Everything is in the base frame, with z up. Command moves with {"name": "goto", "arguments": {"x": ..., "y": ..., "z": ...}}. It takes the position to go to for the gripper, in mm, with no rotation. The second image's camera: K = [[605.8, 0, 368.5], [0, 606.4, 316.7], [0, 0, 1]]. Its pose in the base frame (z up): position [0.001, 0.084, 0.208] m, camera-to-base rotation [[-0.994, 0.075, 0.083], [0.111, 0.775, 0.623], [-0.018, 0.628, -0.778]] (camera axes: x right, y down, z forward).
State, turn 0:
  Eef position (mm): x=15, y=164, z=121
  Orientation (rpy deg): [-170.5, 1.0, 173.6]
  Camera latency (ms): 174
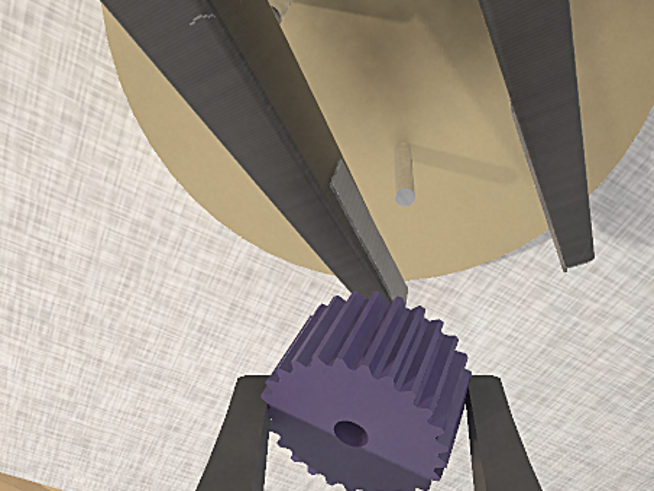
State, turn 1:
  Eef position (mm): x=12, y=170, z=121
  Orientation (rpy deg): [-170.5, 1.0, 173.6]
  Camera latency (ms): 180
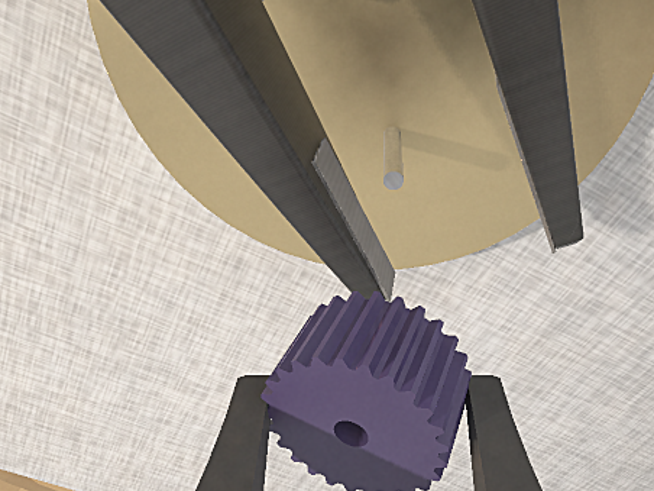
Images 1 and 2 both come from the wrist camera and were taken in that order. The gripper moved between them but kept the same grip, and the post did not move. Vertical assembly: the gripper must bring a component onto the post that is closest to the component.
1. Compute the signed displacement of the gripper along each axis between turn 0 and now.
x=-3, y=6, z=0
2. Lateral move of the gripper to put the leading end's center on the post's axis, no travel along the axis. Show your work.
Now at x=12, y=170, z=121
Move by x=-4, y=-8, z=0
x: 12 - 4 = 8
y: 170 - 8 = 162
z: 121 + 0 = 121
So: {"name": "goto", "arguments": {"x": 8, "y": 162, "z": 121}}
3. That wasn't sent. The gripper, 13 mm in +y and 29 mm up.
{"name": "goto", "arguments": {"x": 12, "y": 183, "z": 150}}
